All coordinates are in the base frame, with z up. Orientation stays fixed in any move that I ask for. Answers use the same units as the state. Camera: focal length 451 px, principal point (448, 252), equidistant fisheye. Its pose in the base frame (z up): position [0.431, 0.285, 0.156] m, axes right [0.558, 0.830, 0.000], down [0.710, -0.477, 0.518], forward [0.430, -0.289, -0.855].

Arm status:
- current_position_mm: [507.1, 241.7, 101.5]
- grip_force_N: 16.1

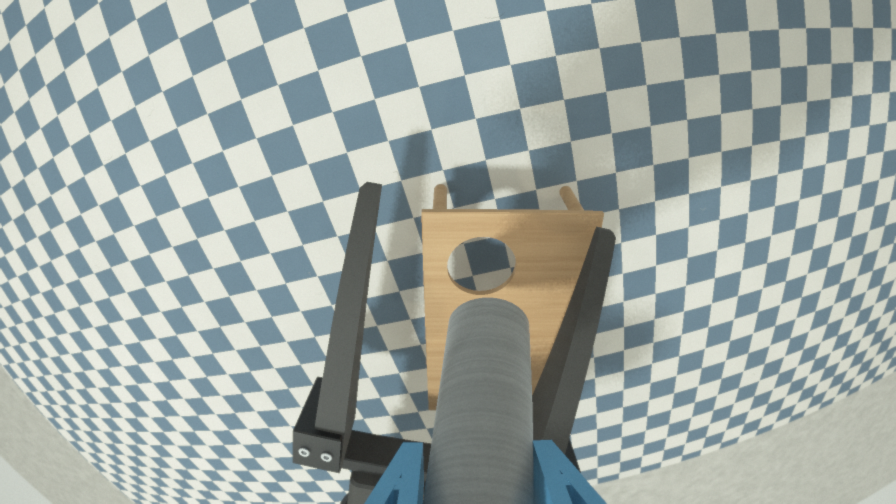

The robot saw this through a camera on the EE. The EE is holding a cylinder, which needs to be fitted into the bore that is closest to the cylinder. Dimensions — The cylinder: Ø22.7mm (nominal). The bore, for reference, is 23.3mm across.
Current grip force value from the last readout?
16.1 N

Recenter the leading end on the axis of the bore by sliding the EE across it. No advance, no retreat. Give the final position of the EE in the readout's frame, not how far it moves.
[506.9, 241.5, 101.5]

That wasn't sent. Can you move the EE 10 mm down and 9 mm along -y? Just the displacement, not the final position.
[0.0, -9.0, -10.0]
